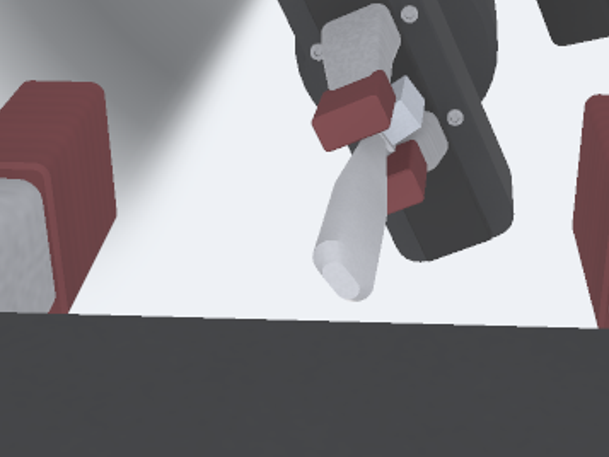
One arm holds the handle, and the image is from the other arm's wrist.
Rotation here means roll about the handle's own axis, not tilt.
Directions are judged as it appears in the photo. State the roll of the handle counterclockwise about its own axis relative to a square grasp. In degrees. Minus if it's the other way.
12.4
